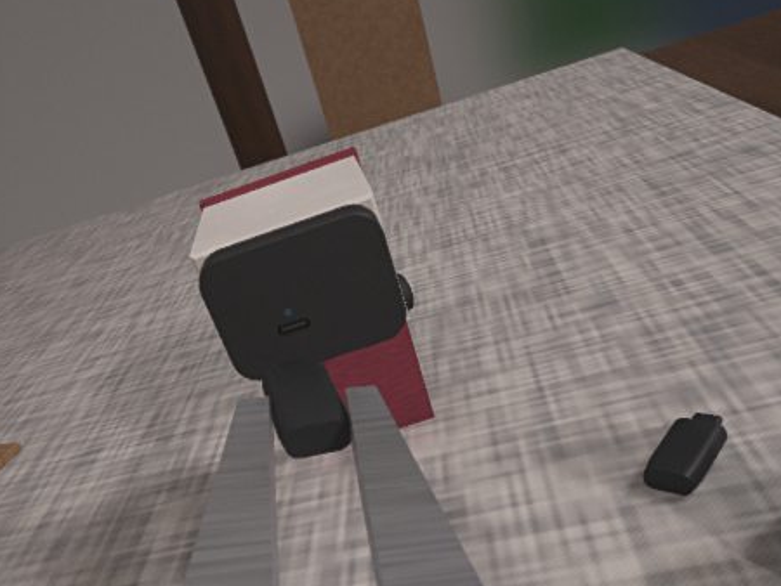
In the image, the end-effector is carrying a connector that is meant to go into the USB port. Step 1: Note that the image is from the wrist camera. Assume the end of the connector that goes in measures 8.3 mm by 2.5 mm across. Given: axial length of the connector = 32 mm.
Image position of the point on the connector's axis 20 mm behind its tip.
[306, 409]
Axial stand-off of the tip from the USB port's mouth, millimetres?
19.2 mm
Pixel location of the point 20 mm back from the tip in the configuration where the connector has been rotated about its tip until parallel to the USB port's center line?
[291, 407]
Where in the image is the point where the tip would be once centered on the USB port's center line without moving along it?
[296, 359]
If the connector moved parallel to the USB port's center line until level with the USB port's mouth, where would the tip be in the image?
[287, 333]
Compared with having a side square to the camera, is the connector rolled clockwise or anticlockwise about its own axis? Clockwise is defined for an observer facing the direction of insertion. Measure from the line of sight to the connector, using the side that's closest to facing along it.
clockwise
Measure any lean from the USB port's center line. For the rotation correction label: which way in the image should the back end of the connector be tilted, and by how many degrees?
Left, 9°
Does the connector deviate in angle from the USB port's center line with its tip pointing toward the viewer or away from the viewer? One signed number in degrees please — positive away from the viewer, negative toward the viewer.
-2
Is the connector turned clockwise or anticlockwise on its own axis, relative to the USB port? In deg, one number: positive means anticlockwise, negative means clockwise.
-14
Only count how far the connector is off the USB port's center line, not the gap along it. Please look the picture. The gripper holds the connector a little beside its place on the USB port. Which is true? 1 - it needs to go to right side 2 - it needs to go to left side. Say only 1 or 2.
1
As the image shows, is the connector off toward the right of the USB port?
No
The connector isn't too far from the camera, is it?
Yes, it is.
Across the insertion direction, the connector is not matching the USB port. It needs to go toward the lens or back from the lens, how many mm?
Toward the lens, 1.4 mm.
